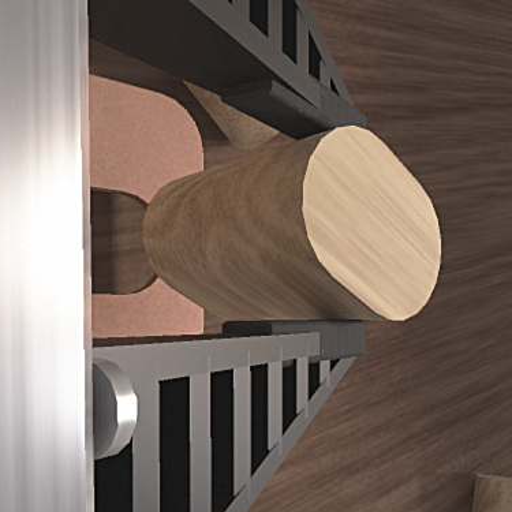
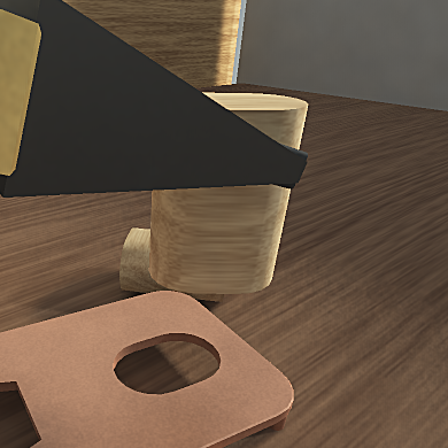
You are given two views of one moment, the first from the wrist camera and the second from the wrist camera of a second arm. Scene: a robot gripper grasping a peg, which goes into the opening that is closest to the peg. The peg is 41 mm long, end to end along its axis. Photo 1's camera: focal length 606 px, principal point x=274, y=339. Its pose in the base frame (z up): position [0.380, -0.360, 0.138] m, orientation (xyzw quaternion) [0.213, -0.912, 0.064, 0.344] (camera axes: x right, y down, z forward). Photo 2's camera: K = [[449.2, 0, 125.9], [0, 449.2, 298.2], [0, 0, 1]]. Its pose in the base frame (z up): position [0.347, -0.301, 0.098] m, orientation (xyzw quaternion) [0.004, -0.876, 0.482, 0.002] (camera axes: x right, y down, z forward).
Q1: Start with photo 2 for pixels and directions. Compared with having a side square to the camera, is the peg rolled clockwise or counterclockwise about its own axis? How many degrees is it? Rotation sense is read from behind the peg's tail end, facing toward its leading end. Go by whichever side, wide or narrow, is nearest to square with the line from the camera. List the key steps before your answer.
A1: Across its leading end, its midline runs from x=149, y=270 to x=269, y=272
Square to the camera, that would run from x=150, y=265 to x=271, y=278
So it's rolled about 11° counterclockwise
Answer: counterclockwise, 11°
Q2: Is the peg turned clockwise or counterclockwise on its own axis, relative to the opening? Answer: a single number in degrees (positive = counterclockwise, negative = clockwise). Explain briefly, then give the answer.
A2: Across its leading end, its midline runs from x=149, y=270 to x=269, y=272
Matched to the opening, that would run from x=157, y=284 to x=256, y=259
So it's rolled about 28° clockwise
Answer: -28
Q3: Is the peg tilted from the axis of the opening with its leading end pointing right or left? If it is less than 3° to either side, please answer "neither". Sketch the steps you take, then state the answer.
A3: Leading end at x=209, y=271
30 mm back along its center line: x=223, y=153
If it were straight, that would be at x=223, y=153
The difference has a component of 0.0 px right
At about 4.58 px/mm, that's 0.0 / 4.58 = 0.0 mm
Its tail end leans asin(0.0 / 30) = 0° that way
Answer: neither
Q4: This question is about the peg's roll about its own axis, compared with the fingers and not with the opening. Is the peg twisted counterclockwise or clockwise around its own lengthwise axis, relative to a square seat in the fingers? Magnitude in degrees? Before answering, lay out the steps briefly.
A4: Across its leading end, its midline runs from x=149, y=270 to x=269, y=272
Square in the fingers, that would run from x=157, y=284 to x=256, y=259
So it's rolled about 28° clockwise
Answer: clockwise, 28°
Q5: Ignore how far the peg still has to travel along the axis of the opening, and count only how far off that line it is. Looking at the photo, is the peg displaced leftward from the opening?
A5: No
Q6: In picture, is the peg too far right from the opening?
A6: Yes
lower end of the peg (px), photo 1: x=213, y=250
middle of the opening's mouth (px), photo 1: x=103, y=241
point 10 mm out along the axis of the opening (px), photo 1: x=124, y=236
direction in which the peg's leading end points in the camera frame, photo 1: [-0.66, -0.03, 0.75]
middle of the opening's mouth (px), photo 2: x=167, y=360
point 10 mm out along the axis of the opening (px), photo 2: x=169, y=333
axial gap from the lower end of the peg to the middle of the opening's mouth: 29.7 mm
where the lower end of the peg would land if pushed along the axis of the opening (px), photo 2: x=198, y=360
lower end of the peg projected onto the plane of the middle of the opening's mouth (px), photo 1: x=138, y=261
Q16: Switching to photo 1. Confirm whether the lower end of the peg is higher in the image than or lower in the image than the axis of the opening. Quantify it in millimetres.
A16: lower, 5.6 mm
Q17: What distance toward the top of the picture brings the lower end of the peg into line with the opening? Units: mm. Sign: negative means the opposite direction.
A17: +5.6
